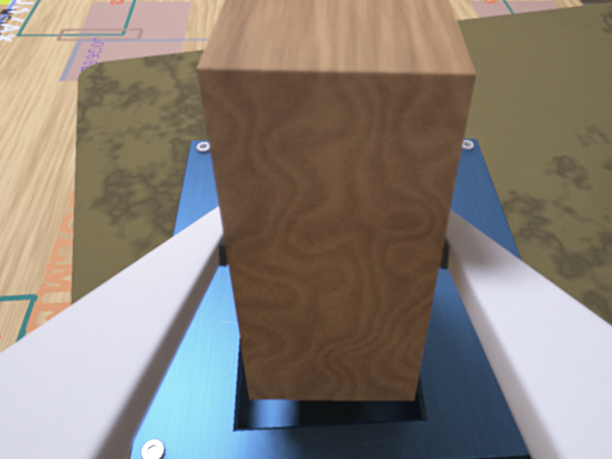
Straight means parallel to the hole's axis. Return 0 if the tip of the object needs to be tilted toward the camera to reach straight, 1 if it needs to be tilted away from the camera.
1

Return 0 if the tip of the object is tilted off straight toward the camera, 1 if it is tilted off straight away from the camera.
0

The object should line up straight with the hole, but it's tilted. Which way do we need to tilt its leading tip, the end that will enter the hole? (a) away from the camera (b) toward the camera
a

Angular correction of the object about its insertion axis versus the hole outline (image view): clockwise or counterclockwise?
counterclockwise

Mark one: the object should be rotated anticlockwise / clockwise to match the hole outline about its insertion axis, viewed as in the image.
anticlockwise

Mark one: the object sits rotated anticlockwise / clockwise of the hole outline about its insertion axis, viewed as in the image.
clockwise

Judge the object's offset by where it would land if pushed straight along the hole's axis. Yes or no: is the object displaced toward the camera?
No

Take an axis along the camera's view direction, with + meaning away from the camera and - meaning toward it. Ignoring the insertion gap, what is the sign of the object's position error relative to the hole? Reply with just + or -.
+

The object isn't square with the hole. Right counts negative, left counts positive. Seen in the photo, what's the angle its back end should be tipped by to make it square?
-2°

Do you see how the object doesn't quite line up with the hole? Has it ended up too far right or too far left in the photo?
It's ended up too far right.

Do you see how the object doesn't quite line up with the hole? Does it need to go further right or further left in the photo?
It needs to go further left.

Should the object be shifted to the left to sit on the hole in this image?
Yes
